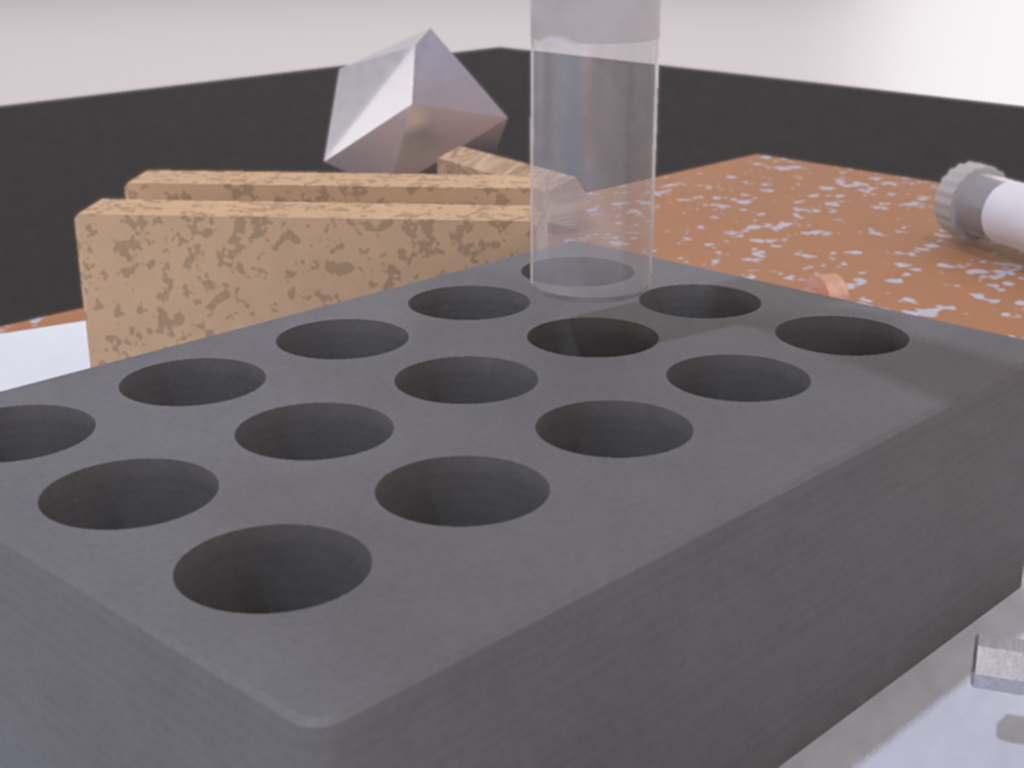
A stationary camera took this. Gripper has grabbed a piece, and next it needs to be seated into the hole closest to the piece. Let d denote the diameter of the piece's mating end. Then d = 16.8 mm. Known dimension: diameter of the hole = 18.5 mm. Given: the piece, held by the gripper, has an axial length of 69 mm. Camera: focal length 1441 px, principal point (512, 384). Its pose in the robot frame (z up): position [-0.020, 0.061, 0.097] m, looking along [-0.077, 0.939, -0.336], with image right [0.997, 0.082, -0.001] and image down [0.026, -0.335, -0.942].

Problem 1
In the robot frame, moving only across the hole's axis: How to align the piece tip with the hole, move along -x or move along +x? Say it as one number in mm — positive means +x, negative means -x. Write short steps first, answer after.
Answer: Move right ≈ 0.4 mm, along [1.00, 0.02, 0.00]
Move farther from the camera ≈ -0.7 mm, along [-0.02, 1.00, 0.00]
x: 0.4 × 1.0 + -0.7 × -0.02 = 0.4 mm
So: 0.4
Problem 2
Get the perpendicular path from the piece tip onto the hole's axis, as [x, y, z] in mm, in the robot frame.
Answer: [0.5, -0.7, 0.0]
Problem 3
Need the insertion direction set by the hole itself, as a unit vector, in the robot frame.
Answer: [0.00, 0.00, -1.00]
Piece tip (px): (590, 287)
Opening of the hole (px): (592, 336)
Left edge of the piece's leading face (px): (536, 286)
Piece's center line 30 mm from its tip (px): (594, 67)
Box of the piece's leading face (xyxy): [536, 273, 645, 302]
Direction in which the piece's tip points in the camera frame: [0.00, 0.94, 0.34]
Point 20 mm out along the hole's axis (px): (595, 195)
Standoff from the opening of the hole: 6.9 mm
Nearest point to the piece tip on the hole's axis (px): (593, 289)
